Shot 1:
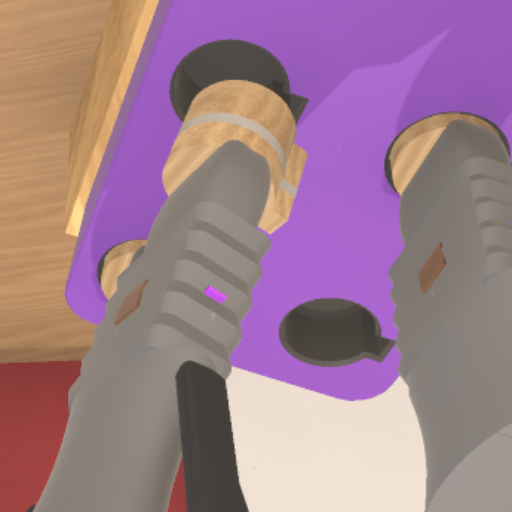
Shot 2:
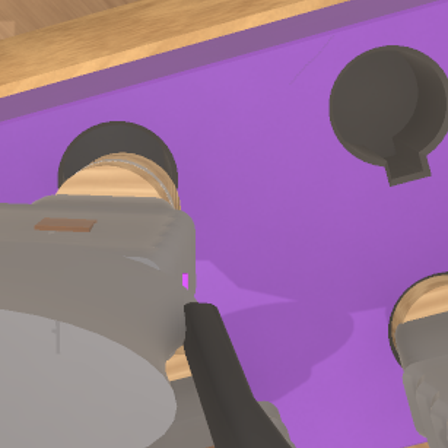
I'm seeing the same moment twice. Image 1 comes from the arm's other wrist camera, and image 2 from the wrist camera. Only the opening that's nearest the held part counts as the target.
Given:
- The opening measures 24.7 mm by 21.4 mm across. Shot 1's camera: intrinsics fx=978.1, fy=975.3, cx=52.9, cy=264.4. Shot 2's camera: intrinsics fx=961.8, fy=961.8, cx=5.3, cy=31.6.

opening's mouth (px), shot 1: (228, 92)
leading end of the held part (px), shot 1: (242, 121)
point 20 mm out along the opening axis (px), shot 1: (223, 151)
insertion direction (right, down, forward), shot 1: [0.18, -0.66, 0.73]
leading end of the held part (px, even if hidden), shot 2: (125, 207)
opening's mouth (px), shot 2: (117, 180)
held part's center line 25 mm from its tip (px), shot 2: (100, 235)
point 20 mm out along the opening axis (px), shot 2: (125, 208)
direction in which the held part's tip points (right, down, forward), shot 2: [0.28, 0.00, 0.96]
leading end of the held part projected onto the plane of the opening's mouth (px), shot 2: (122, 195)
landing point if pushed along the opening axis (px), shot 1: (244, 97)
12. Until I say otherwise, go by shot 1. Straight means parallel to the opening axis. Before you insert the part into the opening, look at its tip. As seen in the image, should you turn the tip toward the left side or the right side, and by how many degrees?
The left side, 11 degrees
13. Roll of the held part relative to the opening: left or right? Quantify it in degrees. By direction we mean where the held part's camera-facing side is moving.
14° right
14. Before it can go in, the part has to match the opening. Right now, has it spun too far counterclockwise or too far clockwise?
clockwise
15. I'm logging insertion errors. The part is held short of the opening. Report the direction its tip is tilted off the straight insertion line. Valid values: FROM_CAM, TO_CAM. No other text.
TO_CAM
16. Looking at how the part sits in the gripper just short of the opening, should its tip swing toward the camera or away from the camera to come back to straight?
Its tip should swing 8° away from the camera.
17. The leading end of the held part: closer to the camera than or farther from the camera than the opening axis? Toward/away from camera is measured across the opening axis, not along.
farther
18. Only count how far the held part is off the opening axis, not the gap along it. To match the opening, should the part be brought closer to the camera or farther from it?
Closer
